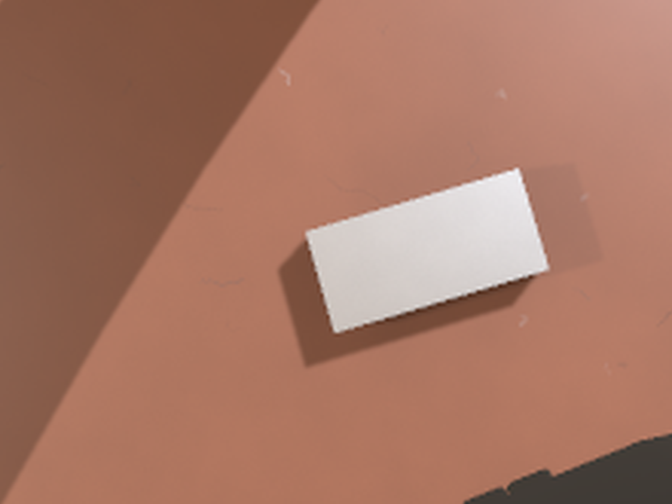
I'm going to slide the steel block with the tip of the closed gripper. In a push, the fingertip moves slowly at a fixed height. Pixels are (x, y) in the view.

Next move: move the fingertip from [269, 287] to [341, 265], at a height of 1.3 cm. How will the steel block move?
It slides along with almost no turn.
